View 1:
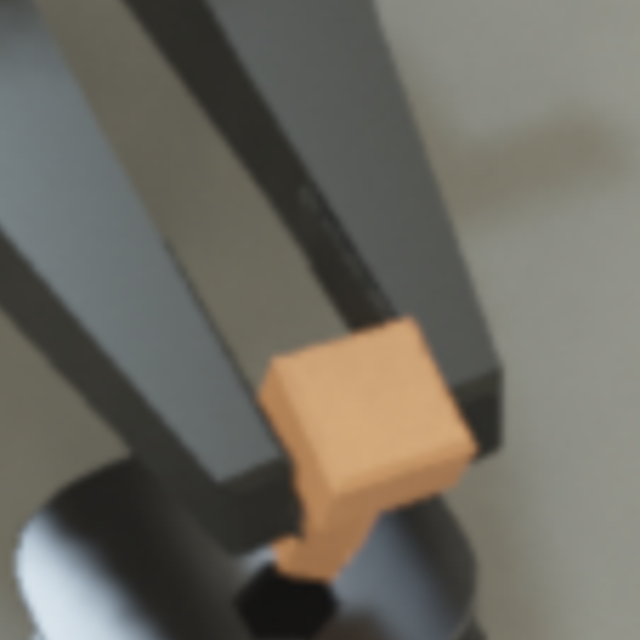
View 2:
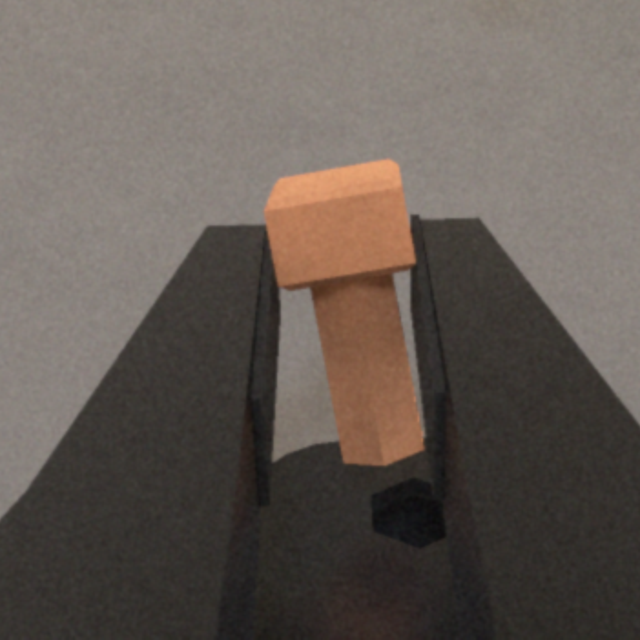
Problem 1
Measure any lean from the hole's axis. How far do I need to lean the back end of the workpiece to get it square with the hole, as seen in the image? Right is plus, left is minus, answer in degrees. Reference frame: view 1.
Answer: -13°
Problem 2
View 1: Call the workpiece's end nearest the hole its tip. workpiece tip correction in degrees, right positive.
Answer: 13
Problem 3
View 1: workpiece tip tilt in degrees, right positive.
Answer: -13
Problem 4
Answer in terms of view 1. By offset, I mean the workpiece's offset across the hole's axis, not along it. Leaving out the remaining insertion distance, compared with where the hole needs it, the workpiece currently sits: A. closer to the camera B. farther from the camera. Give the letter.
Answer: B
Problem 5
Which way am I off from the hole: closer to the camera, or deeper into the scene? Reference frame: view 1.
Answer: Deeper into the scene.
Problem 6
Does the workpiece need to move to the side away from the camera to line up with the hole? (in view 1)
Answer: No
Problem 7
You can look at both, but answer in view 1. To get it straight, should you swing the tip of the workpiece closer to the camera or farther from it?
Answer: closer
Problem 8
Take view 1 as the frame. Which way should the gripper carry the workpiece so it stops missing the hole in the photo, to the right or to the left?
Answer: It should carry it to the left.
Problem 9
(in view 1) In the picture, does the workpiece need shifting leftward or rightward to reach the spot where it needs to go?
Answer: It needs shifting leftward.
